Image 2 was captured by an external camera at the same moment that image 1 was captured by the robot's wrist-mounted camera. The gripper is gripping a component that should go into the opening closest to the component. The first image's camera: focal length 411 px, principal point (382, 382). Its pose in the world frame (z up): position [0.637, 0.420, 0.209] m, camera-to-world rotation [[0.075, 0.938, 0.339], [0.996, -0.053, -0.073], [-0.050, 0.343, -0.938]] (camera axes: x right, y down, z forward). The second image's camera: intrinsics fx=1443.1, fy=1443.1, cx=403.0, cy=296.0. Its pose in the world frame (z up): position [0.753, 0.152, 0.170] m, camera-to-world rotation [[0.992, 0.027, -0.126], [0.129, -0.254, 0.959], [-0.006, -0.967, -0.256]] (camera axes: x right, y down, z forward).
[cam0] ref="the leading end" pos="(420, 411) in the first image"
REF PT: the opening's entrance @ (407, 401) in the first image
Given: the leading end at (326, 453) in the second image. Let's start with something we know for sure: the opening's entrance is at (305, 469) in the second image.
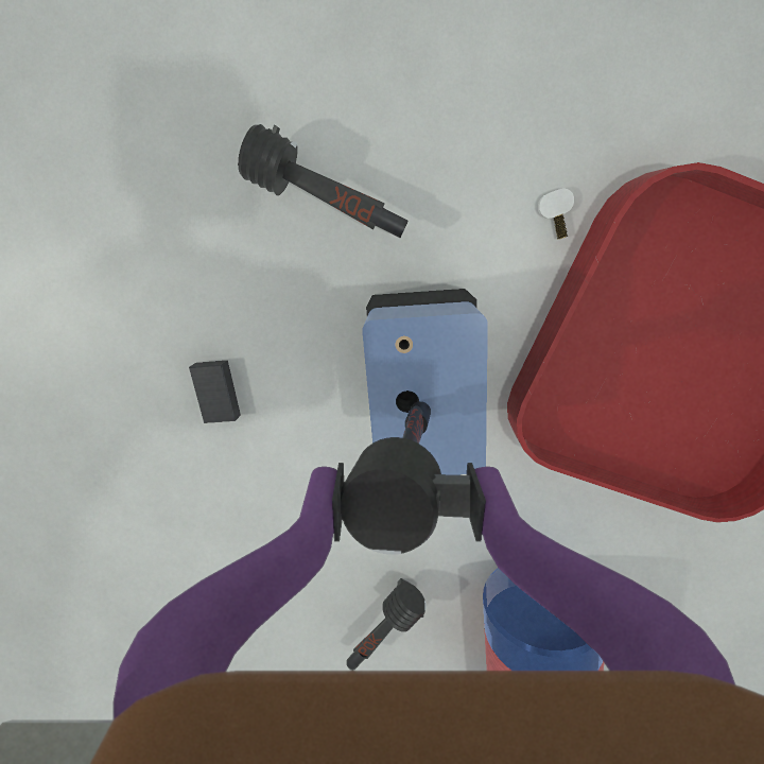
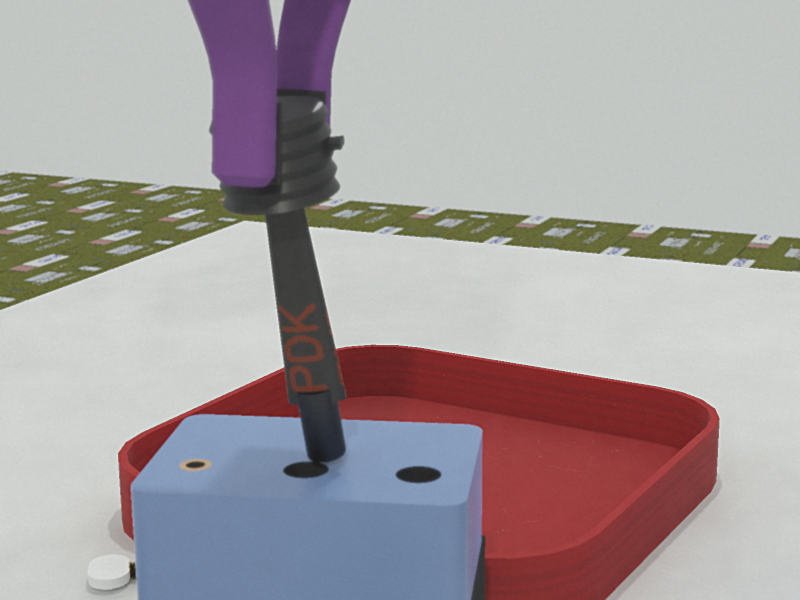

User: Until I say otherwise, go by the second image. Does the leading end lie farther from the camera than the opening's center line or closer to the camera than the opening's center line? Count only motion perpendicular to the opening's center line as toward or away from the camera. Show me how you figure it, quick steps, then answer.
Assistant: The second image: leading end at (326, 453), opening at (305, 469)
The first image: leading end at (420, 411), opening at (407, 401)
Let g be the gap along the axis, d the offset away from the second image's camera, and s the offset to the right in the second image
s ≈ 4.3 mm
In the second image it looks 3.1 mm out along the axis: 0.93 g + 0.37 d = 3.1
In the first image it looks 4.9 mm across the axis (right is positive): 0.97 d + 0.23 s = 4.9
Solving: g = 1.7 mm, d = 4.0 mm
So: Farther

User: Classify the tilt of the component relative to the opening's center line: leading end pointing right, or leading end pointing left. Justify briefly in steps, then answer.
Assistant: Leading end at (326, 453)
50 mm back along its center line: (286, 222)
If it were straight, that would be at (321, 211)
The difference has a component of 35.3 px left
At about 5.22 px/mm, that's 35.3 / 5.22 = 6.8 mm
Its rear end leans asin(6.8 / 50) = 8° that way, so its leading end points right
So: Right

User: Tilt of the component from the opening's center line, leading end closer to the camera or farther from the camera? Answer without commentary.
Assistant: Farther

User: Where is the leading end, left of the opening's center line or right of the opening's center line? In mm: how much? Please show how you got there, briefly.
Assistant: Leading end at (326, 453), opening at (305, 469)
Gap along the axis ≈ 1.8 mm
Pushed straight in, it lands at (327, 461)
Its miss has a component of 21.3 px right
Scale that way ≈ 4.97 px/mm
Offset = 21.3 / 4.97 = 4.3 mm
So: Right, 4.3 mm

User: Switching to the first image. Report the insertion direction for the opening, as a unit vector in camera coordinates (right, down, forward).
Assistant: [0.05, -0.34, 0.94]

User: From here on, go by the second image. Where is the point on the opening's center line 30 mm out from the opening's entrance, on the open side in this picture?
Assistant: (302, 325)

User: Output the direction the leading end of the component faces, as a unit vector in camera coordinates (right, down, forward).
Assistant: [0.13, 0.92, 0.37]

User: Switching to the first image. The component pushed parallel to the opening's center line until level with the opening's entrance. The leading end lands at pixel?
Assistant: (420, 409)

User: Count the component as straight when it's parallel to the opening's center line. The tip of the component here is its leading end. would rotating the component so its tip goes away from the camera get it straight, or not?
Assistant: no

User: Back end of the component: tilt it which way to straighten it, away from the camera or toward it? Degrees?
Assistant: Away from the camera, 6°
